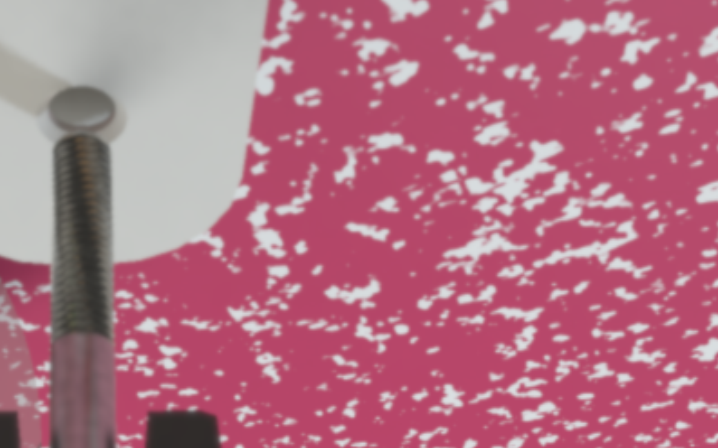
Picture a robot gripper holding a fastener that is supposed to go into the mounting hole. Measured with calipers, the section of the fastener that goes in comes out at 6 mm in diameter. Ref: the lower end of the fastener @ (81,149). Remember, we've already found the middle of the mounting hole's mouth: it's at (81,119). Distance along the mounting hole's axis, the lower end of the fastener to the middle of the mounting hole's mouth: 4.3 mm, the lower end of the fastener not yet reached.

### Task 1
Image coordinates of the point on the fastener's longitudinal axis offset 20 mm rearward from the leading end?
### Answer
(82,318)

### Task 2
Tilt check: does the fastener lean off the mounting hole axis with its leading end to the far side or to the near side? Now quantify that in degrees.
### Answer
1° to the near side

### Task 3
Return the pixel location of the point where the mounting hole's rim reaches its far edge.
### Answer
(81,142)

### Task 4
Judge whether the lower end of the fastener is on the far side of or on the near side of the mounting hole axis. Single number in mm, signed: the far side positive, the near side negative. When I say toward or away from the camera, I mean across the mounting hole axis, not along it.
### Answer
-0.3

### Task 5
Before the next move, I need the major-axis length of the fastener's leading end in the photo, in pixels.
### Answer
58

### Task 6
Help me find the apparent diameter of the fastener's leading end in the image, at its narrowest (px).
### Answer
39

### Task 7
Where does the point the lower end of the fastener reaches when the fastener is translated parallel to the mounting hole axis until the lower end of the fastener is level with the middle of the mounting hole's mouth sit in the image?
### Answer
(81,116)

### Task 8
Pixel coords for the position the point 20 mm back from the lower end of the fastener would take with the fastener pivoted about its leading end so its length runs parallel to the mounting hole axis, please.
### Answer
(82,317)

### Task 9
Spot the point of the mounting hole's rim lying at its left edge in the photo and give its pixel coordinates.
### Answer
(47,119)
